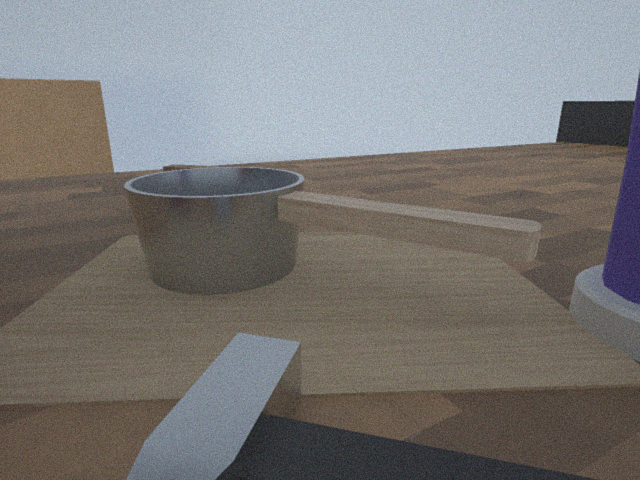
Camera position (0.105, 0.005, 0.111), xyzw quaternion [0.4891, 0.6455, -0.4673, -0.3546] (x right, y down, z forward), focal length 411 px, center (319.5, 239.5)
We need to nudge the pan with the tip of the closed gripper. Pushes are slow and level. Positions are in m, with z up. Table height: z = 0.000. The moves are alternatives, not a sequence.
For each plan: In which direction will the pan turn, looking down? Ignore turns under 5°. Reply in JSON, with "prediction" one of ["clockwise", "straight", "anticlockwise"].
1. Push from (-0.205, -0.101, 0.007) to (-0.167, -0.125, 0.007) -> {"prediction": "anticlockwise"}
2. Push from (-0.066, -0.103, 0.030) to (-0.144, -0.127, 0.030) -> {"prediction": "straight"}
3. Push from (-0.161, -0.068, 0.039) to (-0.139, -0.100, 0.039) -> {"prediction": "clockwise"}
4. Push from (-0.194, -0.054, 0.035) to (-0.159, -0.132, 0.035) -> {"prediction": "anticlockwise"}
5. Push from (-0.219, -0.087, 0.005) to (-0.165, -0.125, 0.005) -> {"prediction": "anticlockwise"}
